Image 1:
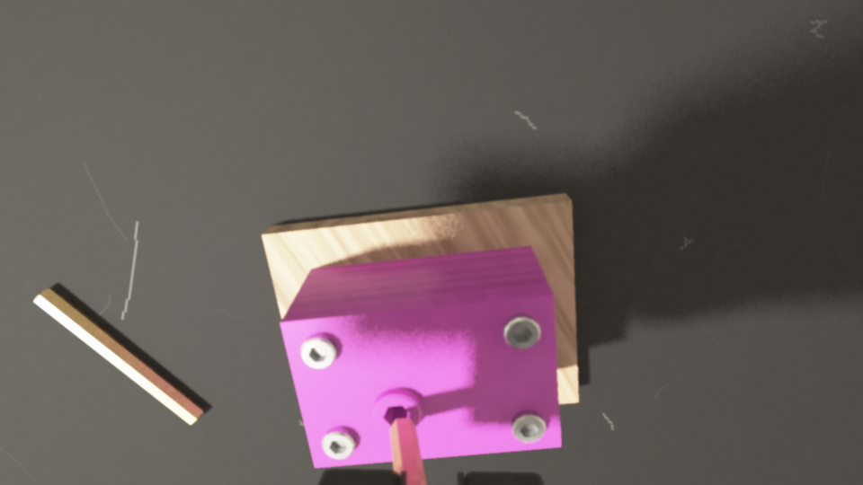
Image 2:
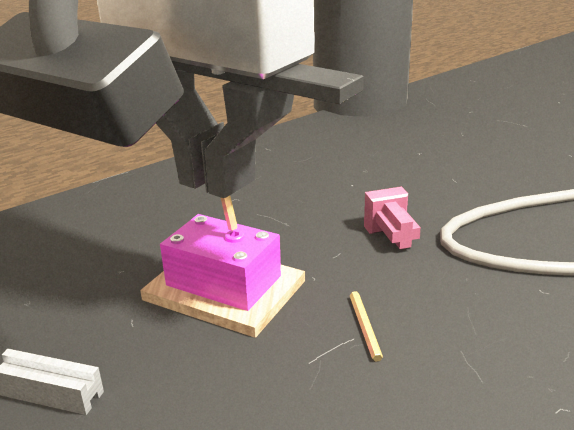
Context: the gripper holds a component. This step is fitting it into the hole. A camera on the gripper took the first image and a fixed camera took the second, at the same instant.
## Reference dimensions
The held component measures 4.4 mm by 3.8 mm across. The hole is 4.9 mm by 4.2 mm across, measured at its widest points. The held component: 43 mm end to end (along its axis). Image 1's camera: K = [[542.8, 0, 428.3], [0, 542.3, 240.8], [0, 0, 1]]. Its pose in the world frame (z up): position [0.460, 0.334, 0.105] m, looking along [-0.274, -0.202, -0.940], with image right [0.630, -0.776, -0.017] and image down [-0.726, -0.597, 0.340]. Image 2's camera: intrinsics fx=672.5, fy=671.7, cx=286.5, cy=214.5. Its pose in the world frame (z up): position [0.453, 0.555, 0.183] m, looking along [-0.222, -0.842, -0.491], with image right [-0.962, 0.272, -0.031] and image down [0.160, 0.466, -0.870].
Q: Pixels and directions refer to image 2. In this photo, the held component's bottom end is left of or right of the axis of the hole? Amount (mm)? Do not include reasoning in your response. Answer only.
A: 0 mm
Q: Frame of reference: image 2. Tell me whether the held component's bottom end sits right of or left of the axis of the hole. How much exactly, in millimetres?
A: 0 mm
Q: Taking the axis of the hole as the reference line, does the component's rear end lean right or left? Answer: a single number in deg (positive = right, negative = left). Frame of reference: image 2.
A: -8
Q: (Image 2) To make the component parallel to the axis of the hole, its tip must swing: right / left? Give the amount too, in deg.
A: 8° left
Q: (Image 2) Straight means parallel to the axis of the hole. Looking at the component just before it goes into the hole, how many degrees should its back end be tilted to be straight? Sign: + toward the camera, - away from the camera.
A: +4°
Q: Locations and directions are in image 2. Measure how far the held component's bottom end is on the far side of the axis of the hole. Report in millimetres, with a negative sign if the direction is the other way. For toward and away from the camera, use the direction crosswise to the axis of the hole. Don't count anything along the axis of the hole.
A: 1
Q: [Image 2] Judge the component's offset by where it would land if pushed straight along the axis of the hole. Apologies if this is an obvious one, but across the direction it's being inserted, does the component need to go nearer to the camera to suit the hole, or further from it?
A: nearer
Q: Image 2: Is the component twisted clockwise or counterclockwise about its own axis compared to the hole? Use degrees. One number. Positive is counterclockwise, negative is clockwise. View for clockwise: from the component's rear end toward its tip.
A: -8
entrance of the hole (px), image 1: [397, 416]
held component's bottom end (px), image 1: [402, 427]
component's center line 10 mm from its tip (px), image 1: [408, 470]
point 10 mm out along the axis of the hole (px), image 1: [392, 459]
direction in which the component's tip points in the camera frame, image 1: [-0.14, -0.31, 0.94]
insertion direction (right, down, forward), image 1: [0.02, -0.34, 0.94]
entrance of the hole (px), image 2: [234, 233]
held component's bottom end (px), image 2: [232, 228]
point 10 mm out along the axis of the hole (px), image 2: [232, 214]
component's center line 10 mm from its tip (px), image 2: [228, 208]
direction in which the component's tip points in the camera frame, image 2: [0.17, 0.89, 0.43]
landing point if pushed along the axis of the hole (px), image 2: [233, 232]
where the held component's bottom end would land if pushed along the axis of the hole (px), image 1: [403, 419]
